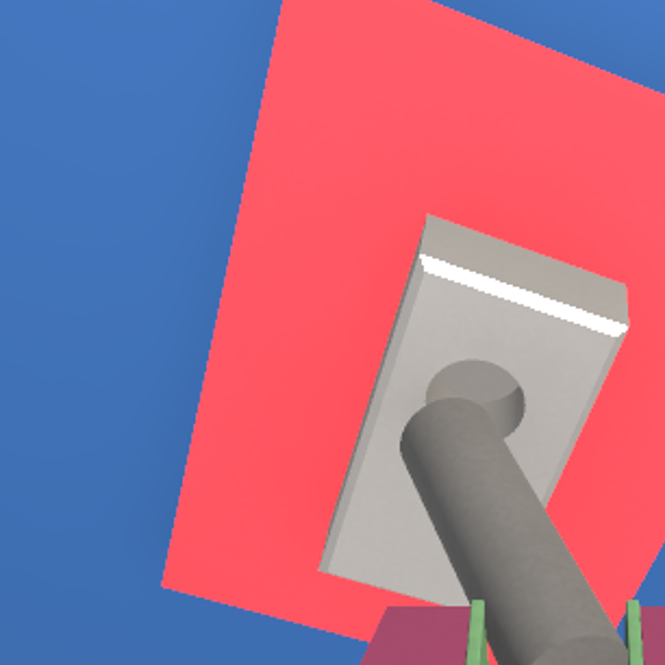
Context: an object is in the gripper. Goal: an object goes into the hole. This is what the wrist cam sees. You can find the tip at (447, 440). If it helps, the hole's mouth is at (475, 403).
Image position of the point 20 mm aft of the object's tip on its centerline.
(505, 549)
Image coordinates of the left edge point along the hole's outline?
(425, 396)
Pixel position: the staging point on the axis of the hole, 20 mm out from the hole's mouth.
(462, 516)
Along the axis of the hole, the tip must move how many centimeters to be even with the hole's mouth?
0.40 cm
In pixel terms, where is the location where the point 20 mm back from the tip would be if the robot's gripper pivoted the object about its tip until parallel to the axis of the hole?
(431, 560)
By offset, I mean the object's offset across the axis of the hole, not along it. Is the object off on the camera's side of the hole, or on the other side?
the other side
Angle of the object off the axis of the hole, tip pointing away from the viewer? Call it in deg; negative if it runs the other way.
4.3
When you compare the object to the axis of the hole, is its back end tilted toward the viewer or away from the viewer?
toward
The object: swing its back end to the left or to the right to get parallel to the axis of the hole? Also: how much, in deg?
19.8 degrees left
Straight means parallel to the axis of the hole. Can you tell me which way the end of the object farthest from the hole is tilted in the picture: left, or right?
Right
